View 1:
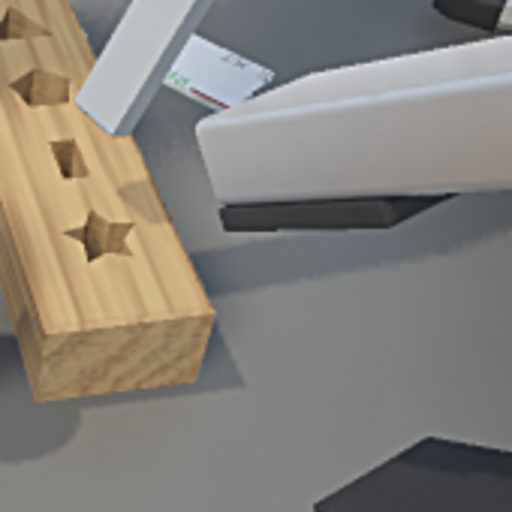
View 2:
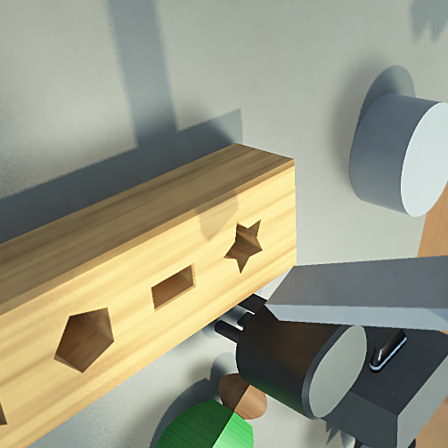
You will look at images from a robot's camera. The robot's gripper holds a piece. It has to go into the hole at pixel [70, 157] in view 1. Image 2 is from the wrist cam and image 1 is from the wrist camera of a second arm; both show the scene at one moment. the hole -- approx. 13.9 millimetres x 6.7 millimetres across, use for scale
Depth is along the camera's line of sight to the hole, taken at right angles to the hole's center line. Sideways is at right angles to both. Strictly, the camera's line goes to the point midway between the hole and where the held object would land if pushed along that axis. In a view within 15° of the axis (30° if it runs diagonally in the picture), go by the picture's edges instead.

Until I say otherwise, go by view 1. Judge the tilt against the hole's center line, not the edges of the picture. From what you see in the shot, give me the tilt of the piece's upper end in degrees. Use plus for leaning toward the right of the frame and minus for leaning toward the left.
22°
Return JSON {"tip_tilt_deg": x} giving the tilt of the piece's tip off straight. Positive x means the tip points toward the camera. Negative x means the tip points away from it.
{"tip_tilt_deg": 20}
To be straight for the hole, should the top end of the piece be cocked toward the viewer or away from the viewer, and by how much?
Toward the viewer, 20°
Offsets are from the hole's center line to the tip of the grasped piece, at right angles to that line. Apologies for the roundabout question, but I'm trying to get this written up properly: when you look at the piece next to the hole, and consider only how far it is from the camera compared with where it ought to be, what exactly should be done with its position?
Move it farther from the camera
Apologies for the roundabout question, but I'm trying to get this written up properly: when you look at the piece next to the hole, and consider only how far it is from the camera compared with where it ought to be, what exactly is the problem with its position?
It's too close to the camera
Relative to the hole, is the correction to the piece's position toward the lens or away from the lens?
Away from the lens
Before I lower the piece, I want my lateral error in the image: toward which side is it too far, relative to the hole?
The right.
